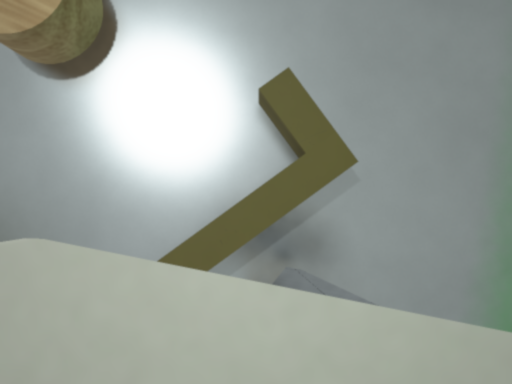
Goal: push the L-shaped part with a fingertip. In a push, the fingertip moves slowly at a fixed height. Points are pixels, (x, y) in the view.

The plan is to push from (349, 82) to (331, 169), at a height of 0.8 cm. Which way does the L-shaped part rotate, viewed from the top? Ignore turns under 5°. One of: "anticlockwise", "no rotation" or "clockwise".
clockwise
